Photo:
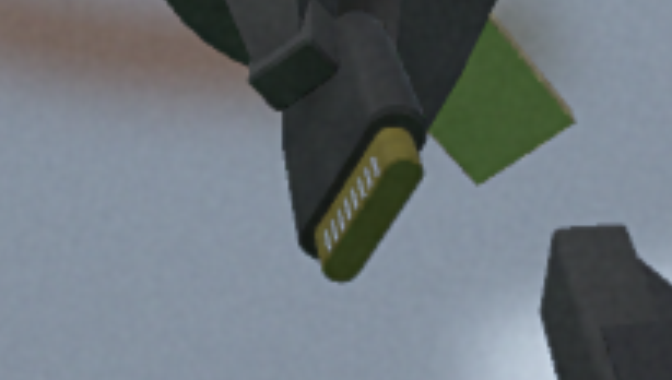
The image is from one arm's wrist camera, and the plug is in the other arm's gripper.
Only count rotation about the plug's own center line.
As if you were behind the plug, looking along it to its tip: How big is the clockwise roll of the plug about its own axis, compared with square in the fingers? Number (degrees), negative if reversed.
22
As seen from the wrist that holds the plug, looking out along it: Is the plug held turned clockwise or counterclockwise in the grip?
clockwise
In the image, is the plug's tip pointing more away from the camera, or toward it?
toward
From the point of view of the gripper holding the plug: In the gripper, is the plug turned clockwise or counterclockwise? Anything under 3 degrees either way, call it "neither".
clockwise
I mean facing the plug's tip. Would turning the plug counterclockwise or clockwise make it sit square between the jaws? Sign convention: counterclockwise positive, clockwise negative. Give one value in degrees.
-22
